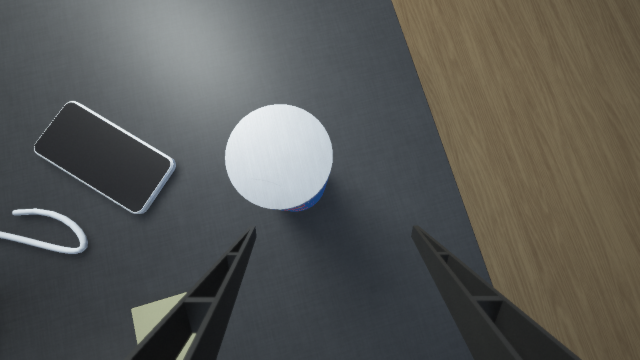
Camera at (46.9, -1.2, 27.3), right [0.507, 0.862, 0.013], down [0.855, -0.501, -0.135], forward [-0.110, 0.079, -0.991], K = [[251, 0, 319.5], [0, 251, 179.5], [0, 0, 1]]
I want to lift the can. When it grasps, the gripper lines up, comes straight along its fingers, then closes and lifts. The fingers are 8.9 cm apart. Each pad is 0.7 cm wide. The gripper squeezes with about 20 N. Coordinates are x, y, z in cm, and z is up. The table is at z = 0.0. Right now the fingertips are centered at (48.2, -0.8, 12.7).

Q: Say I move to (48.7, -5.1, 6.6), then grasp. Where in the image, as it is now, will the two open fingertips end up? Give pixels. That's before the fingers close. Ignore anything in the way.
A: (229, 259) and (340, 258)

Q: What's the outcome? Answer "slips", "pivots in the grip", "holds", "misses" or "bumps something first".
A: misses

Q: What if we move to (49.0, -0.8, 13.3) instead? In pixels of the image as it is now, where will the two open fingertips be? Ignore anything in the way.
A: (260, 243) and (423, 243)

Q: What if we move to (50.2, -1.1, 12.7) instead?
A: (267, 265) and (426, 264)

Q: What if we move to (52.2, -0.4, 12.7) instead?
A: (296, 291) and (456, 290)

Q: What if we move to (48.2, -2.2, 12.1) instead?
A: (238, 242) and (388, 242)

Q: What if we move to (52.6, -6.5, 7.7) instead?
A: (232, 319) and (354, 318)

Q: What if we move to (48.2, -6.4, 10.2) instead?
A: (189, 273) and (325, 272)

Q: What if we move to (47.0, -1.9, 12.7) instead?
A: (228, 222) and (383, 222)

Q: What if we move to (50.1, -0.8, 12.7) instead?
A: (271, 260) and (429, 259)
